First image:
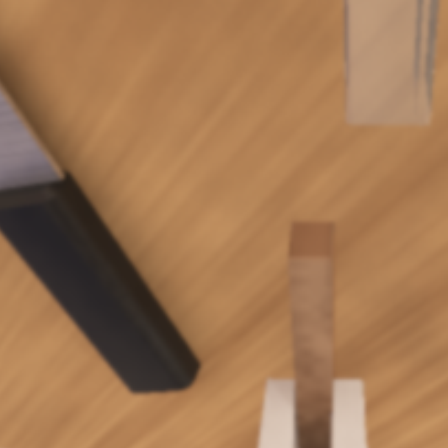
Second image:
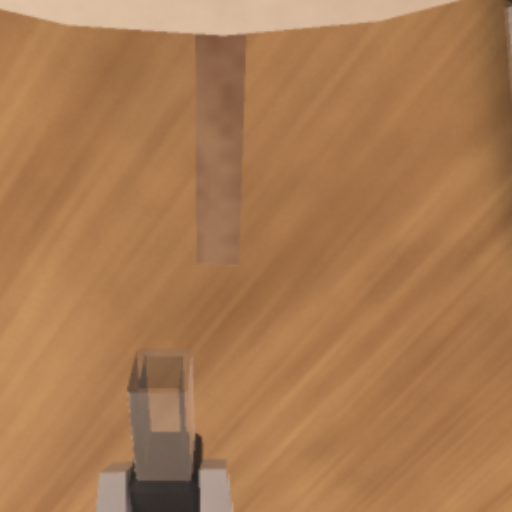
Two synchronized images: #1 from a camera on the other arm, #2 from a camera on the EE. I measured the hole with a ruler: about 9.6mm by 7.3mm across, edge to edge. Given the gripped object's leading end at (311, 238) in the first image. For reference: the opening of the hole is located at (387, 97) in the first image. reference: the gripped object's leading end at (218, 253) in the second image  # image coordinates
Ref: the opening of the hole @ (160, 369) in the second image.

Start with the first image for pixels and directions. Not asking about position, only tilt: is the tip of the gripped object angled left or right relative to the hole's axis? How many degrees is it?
1.4° right
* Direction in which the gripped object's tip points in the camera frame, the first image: [0.06, -0.74, -0.67]
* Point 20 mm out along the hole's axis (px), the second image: (154, 274)
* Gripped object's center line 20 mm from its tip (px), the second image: (220, 133)
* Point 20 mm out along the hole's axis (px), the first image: (384, 213)
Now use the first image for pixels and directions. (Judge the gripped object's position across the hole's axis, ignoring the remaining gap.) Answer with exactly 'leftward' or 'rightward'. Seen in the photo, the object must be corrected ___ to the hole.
rightward
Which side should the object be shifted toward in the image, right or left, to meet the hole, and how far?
Right, 11.0 mm
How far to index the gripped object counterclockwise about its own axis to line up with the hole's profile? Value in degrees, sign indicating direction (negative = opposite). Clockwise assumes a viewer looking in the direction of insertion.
0.9
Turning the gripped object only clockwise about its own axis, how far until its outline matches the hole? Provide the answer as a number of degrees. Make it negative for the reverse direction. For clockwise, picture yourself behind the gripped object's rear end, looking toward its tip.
-0.9
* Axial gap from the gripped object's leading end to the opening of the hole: 24.4 mm
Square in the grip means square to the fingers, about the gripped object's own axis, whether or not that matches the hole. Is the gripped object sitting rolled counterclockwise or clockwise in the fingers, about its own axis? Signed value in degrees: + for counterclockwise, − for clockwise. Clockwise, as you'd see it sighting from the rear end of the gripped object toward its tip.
-1.7
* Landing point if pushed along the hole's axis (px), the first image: (303, 99)
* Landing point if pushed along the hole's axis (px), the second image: (220, 372)
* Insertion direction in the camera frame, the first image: [0.03, -0.74, -0.67]
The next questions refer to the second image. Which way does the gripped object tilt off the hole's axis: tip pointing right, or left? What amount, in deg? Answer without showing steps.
1.3° left
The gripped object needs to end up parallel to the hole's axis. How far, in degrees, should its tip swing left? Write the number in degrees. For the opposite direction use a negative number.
-1.3
